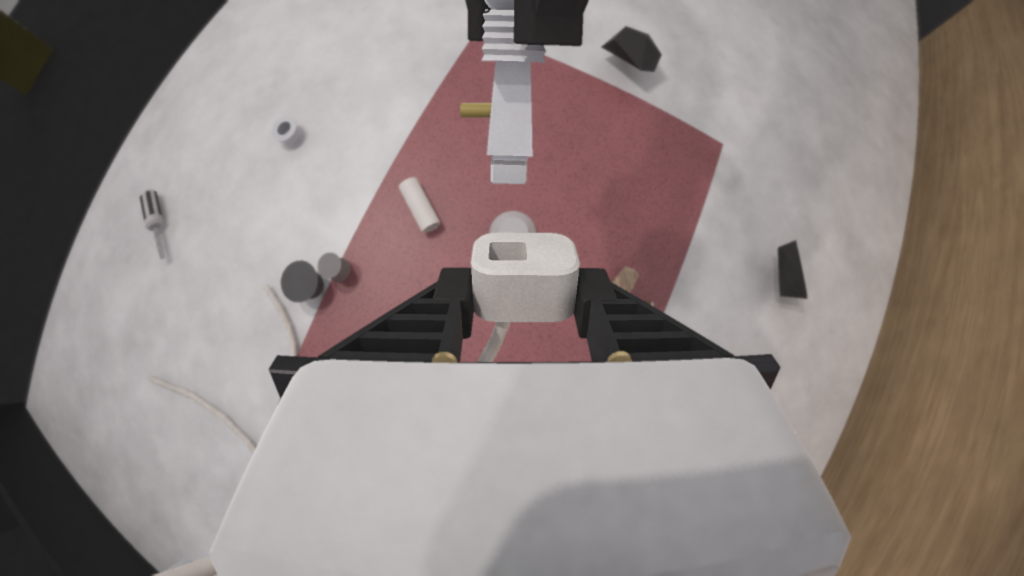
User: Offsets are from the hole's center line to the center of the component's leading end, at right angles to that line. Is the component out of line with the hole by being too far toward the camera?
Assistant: No
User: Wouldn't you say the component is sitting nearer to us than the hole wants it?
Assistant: No
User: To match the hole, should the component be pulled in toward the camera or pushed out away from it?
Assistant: Pulled in
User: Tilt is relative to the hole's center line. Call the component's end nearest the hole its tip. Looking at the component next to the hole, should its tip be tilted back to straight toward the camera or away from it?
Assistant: Its tip should be tilted back away from the camera.
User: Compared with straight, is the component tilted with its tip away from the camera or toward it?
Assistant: It's tilted with its tip toward the camera.
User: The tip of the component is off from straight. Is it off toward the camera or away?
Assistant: toward
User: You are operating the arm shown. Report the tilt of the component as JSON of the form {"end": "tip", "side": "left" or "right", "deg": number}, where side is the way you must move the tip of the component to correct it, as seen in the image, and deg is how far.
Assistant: {"end": "tip", "side": "right", "deg": 2}
